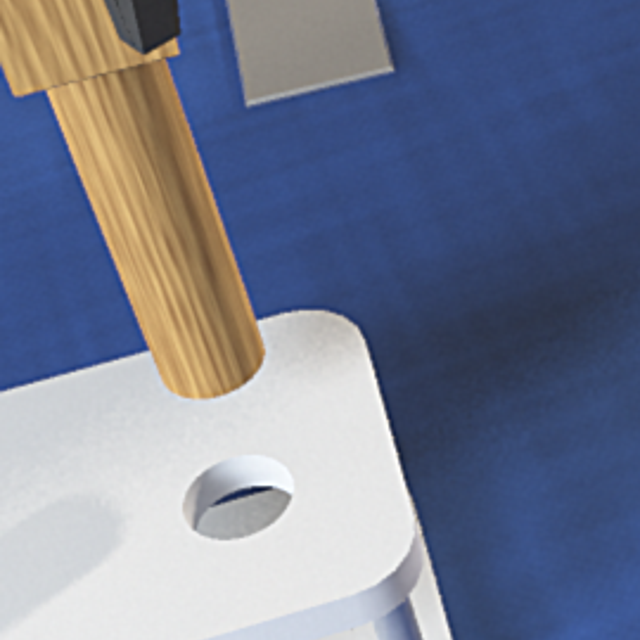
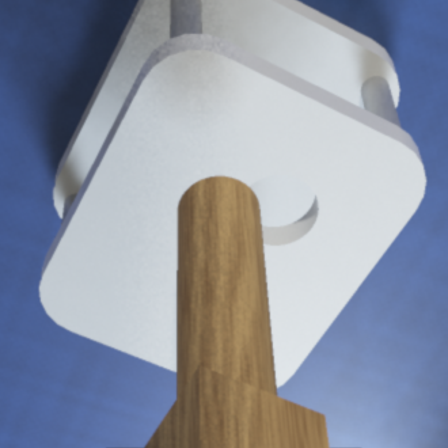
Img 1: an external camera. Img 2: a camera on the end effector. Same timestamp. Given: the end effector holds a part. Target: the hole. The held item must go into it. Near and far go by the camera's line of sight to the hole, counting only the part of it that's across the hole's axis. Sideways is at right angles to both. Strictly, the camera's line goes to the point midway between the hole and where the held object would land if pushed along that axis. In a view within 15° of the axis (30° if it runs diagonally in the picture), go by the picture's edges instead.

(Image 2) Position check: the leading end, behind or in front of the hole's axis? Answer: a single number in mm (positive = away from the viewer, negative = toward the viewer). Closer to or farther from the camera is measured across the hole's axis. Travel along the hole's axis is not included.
-8
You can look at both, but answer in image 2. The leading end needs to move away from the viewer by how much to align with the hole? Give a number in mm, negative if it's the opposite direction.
8
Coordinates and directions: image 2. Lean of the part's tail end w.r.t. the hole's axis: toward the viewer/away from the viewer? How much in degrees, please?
0.0 degrees
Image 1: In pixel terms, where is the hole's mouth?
(238,496)
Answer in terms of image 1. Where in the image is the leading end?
(212,360)
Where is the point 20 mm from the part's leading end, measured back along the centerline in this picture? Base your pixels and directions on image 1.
(165,234)
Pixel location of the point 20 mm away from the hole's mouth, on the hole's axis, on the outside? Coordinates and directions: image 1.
(192,378)
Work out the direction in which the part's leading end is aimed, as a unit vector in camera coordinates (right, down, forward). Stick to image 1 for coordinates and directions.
[0.09, 0.70, 0.71]
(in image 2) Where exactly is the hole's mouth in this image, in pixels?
(277,211)
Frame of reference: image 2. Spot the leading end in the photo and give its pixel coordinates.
(218,212)
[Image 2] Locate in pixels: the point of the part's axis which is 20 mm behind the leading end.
(222,293)
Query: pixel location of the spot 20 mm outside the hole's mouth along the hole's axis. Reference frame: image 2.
(286,285)
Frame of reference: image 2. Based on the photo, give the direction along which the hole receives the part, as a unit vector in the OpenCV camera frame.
[0.00, -0.69, 0.72]
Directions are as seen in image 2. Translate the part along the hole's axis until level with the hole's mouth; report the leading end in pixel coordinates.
(216,174)
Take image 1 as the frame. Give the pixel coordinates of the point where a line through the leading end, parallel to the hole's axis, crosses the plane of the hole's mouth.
(236,424)
